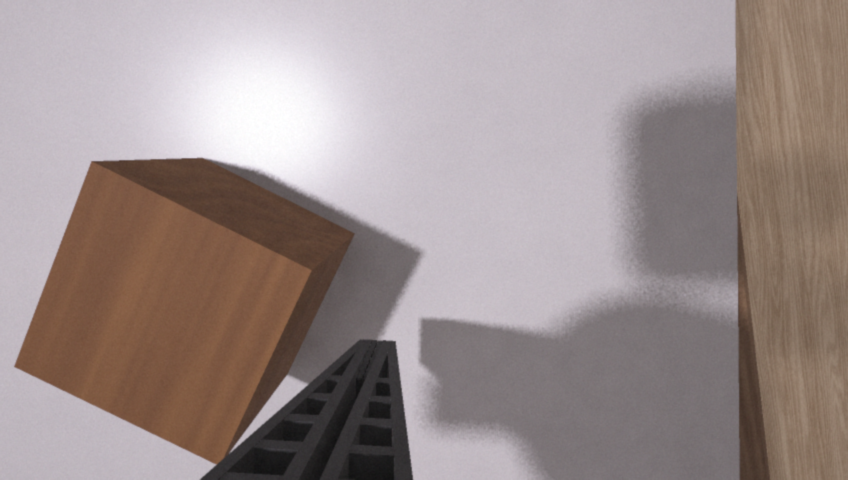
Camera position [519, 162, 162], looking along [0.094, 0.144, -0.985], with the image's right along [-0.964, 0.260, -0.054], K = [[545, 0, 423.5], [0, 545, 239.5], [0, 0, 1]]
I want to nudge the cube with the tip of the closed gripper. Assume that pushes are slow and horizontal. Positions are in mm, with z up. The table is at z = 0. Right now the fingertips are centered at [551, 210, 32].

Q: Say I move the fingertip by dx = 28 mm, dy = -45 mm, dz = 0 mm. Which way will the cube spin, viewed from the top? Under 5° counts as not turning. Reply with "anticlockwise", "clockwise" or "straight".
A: anticlockwise

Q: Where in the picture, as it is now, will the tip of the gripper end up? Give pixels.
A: [220, 224]

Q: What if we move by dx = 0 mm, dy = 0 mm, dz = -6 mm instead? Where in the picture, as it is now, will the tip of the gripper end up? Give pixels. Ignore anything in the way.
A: [380, 358]

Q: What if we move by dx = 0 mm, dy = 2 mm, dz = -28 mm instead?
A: [390, 336]

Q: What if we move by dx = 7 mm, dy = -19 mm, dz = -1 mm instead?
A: [329, 301]

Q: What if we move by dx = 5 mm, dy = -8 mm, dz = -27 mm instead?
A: [366, 311]
